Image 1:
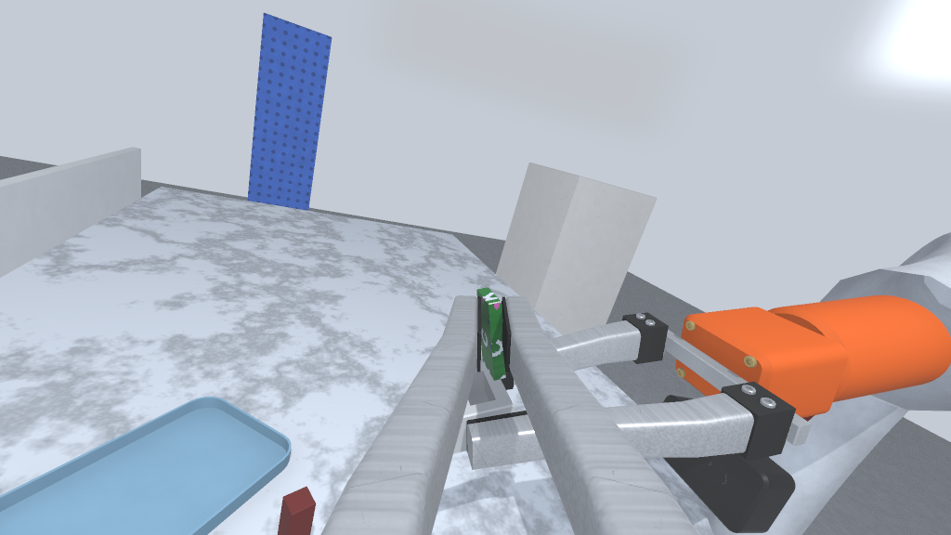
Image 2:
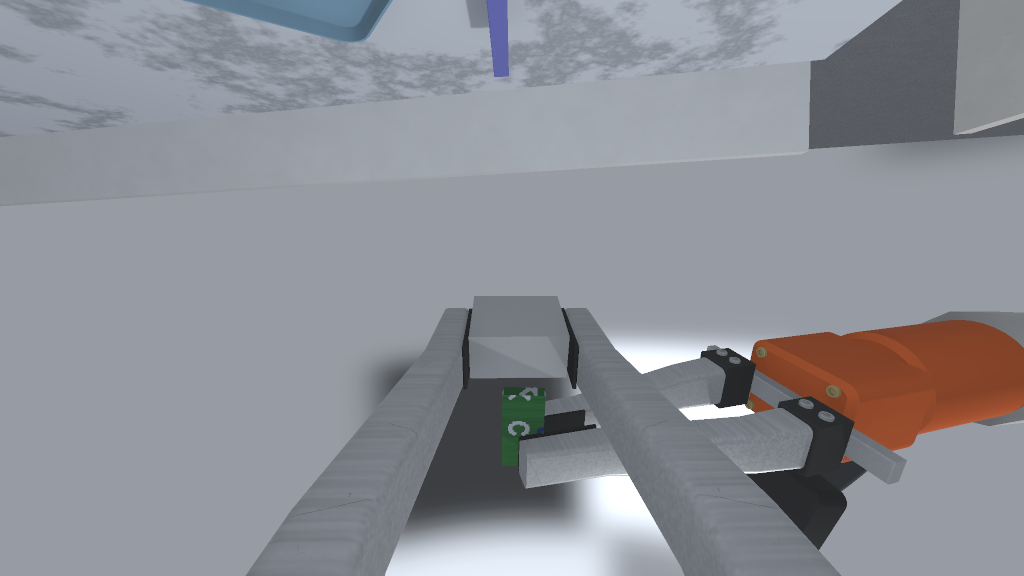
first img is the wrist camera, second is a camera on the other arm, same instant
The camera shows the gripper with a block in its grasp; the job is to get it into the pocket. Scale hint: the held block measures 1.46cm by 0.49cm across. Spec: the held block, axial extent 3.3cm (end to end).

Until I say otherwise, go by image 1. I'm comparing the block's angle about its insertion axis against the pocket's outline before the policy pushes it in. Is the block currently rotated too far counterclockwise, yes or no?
Yes.
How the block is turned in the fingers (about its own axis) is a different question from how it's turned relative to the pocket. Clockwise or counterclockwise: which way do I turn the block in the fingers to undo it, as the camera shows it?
clockwise
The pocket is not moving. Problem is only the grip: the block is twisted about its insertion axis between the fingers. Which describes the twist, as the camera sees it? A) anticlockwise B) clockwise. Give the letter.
A
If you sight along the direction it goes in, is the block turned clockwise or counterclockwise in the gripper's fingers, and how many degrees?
Counterclockwise, 17 degrees
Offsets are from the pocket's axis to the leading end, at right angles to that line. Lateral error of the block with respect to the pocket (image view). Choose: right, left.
Right
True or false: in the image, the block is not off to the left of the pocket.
True
